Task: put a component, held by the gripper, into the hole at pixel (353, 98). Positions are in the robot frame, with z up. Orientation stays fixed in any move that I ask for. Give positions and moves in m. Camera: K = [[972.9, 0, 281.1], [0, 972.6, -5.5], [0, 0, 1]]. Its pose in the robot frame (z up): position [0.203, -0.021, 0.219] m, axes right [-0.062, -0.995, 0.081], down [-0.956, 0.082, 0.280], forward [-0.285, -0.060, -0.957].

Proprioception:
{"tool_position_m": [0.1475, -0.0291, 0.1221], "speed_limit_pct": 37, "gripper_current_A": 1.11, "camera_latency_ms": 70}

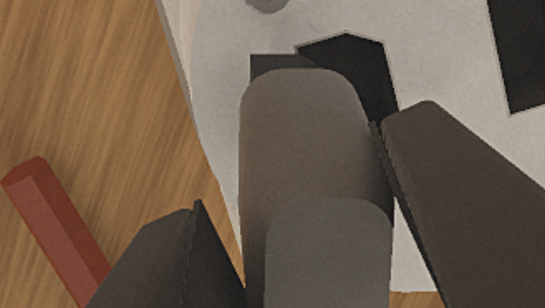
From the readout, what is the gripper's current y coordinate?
-0.0291 m
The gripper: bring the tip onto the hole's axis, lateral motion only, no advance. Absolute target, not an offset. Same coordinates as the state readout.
[0.1480, -0.0391, 0.1213]
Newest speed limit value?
37%
